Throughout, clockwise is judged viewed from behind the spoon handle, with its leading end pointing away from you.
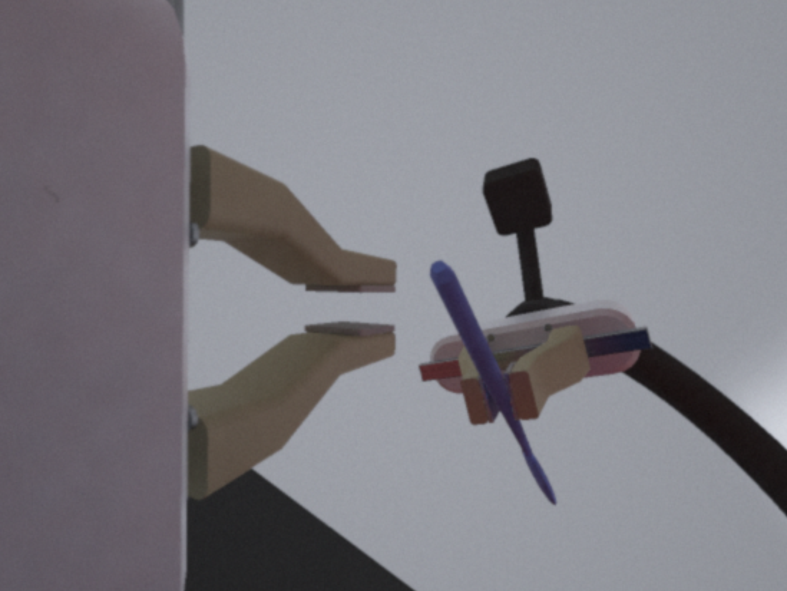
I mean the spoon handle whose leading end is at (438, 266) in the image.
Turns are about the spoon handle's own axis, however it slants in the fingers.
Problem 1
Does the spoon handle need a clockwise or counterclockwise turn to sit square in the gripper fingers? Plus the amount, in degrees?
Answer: counterclockwise, 27 deg

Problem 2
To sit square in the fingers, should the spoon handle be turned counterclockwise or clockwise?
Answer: counterclockwise
